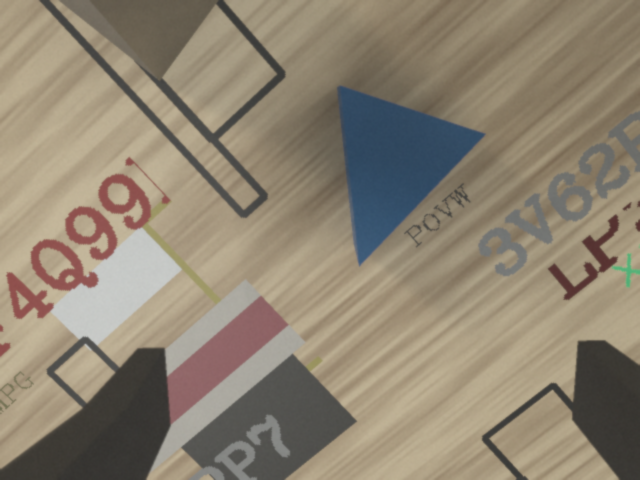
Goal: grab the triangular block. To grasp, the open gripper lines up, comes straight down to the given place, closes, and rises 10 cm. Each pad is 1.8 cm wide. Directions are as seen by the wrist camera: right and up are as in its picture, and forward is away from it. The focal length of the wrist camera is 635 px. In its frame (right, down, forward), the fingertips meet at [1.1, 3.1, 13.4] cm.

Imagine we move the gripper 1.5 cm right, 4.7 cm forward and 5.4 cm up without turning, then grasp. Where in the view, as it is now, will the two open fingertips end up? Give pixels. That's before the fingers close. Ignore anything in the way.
[260, 159] and [561, 154]

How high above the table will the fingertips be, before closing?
1.8 cm

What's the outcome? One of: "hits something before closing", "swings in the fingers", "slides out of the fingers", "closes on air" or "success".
success
